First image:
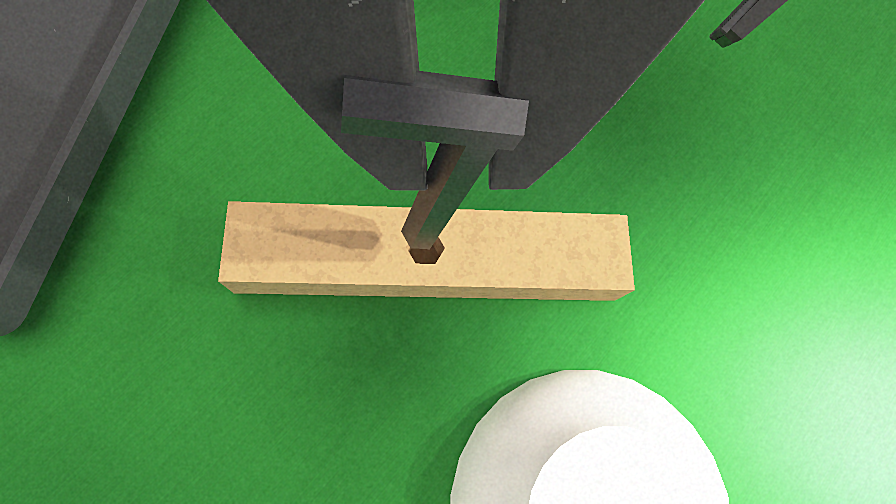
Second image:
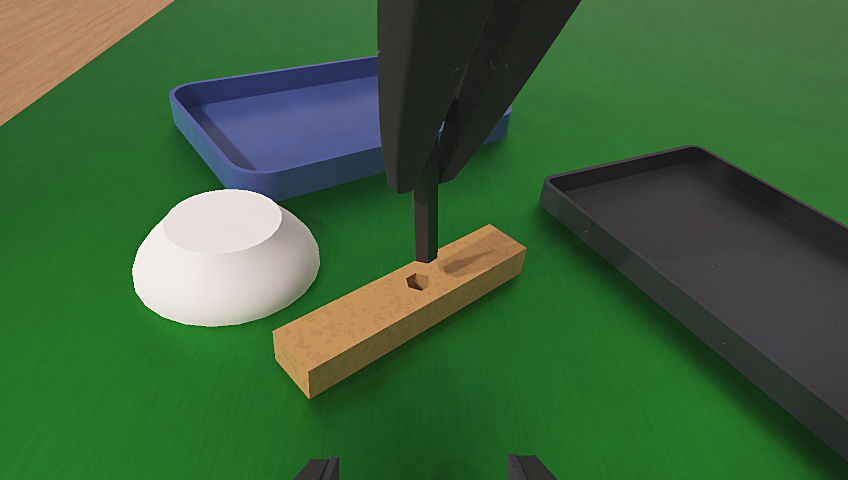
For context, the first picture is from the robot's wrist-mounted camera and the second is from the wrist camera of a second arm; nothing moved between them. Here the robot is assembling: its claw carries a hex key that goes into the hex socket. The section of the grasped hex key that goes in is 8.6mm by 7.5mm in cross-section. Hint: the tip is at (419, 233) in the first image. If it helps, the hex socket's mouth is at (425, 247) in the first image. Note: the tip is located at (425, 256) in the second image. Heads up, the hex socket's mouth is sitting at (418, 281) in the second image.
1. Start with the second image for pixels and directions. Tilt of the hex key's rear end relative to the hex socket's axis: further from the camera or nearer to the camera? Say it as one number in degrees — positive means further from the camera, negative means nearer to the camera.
-4.2
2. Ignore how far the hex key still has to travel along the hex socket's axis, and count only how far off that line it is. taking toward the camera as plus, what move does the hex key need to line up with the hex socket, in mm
+1.3 mm
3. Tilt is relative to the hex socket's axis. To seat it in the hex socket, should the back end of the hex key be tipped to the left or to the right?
right
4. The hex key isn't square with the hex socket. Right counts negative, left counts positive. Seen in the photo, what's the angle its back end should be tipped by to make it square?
-5.6°
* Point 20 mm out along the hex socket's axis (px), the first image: (430, 218)
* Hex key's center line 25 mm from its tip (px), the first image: (442, 191)
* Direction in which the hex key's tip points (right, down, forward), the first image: [-0.21, 0.26, 0.94]
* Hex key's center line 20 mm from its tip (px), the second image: (424, 209)
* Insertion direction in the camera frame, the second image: [-0.09, 0.80, 0.60]
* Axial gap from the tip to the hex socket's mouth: 10.5 mm
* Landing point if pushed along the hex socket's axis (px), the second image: (422, 279)
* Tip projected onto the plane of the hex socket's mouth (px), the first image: (418, 247)
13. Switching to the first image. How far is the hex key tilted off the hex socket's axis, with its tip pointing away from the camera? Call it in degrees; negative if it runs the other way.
0.1
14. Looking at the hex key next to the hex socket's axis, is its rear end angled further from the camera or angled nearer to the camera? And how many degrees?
Nearer, 0.1 deg
